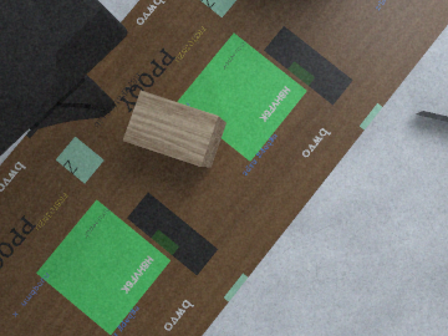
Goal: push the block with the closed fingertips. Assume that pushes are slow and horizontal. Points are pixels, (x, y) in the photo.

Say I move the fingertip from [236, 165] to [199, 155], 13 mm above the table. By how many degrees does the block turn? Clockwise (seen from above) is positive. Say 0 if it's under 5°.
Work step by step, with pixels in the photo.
In the photo, it goes mostly left.
The center of mass is at [178, 131].
The push's line passes below the center of mass.
Pushing left, below the center of mass, turns it clockwise.
Answer: 18
